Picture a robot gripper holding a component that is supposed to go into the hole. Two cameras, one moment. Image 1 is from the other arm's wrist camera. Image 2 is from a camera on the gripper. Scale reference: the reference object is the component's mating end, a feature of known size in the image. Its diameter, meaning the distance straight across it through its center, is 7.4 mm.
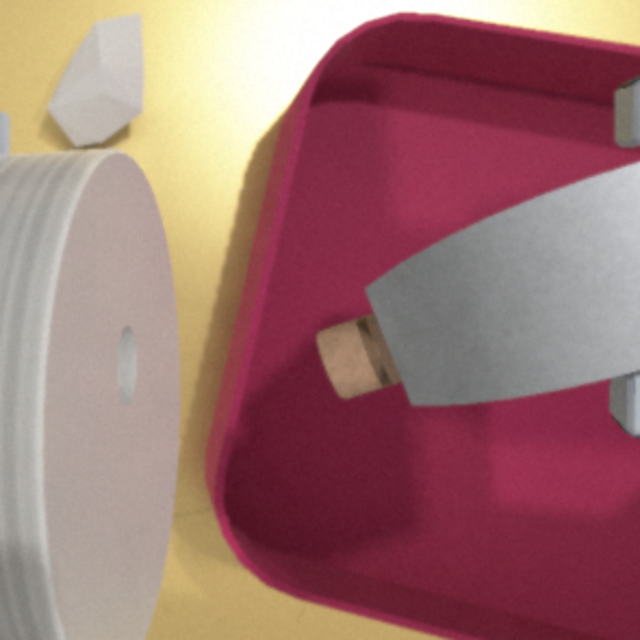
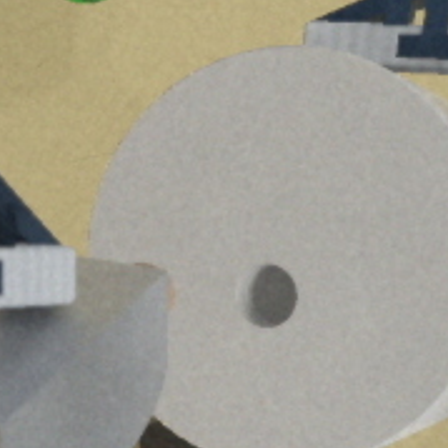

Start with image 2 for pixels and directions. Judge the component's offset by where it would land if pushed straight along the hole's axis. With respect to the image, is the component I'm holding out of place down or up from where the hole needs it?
up
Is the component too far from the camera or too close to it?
Too far from the camera, by 7 mm.
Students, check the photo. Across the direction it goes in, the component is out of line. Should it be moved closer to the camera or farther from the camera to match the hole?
Closer
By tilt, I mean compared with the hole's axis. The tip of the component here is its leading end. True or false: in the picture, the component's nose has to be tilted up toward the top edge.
False
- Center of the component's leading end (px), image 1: (330, 365)
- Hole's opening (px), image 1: (127, 365)
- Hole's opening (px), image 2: (265, 295)
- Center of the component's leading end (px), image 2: (147, 290)
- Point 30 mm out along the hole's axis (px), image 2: (165, 300)
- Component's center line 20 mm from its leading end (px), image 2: (72, 360)
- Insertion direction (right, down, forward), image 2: [0.55, 0.00, 0.83]
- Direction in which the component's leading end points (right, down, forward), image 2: [0.50, -0.36, 0.79]
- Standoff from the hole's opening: 20 mm
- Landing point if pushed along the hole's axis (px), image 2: (213, 288)
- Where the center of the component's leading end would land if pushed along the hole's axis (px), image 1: (143, 360)
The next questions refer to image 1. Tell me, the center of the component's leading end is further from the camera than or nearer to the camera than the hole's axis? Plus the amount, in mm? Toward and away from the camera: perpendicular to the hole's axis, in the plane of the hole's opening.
7 mm further
